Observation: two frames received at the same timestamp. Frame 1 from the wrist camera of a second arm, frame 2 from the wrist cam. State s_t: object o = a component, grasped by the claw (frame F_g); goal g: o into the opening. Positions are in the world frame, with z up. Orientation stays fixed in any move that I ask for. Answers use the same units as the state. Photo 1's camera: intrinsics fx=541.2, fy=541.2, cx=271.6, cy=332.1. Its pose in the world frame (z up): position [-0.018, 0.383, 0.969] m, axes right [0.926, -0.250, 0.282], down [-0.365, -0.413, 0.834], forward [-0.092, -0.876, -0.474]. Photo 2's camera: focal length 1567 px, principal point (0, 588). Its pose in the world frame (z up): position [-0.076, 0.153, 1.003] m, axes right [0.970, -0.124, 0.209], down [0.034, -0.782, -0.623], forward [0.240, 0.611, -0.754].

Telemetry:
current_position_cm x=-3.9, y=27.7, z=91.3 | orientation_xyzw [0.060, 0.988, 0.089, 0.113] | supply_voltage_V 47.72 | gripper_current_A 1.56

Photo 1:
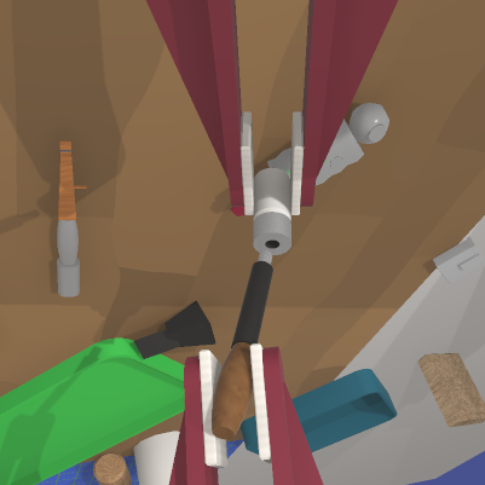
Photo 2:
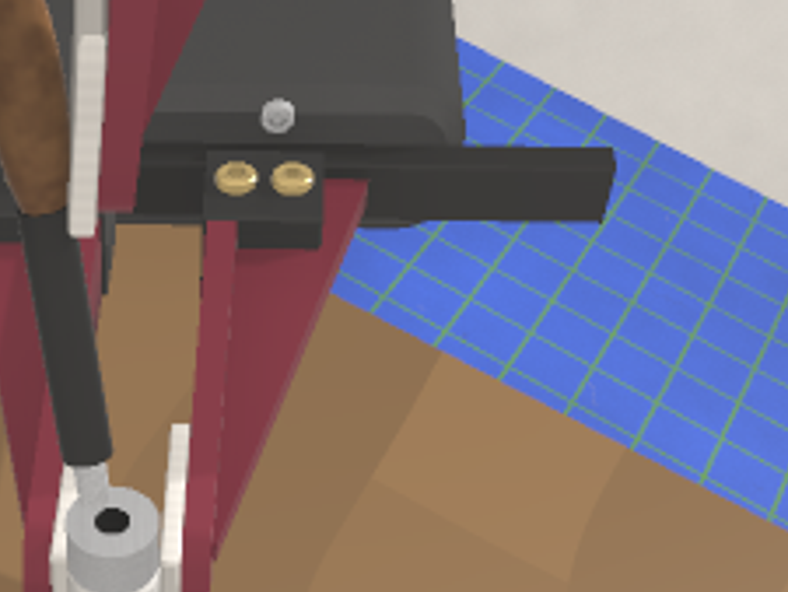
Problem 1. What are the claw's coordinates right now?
x=-3.9, y=27.7, z=91.3
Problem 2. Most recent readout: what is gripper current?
1.56 A
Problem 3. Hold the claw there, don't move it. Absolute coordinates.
x=-3.9, y=27.7, z=91.3
